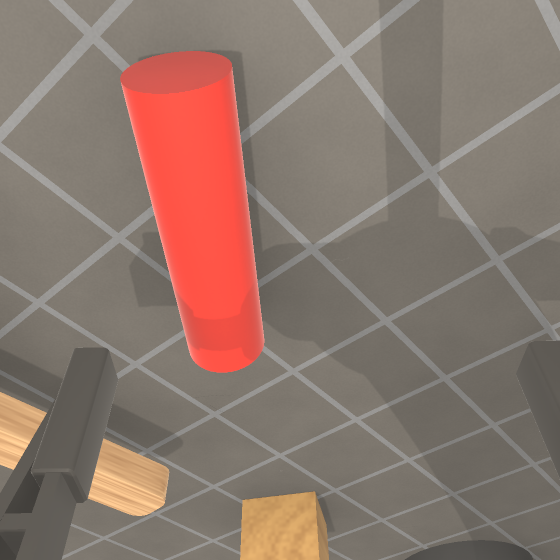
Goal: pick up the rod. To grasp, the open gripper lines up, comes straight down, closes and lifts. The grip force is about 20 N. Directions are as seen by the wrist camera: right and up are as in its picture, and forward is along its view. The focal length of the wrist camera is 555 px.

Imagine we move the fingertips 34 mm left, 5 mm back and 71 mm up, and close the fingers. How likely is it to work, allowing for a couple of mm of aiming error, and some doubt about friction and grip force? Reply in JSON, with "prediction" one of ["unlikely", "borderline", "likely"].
{"prediction": "likely"}

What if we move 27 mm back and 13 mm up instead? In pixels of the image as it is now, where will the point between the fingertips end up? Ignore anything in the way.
[327, 317]

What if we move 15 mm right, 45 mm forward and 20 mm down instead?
[354, 401]
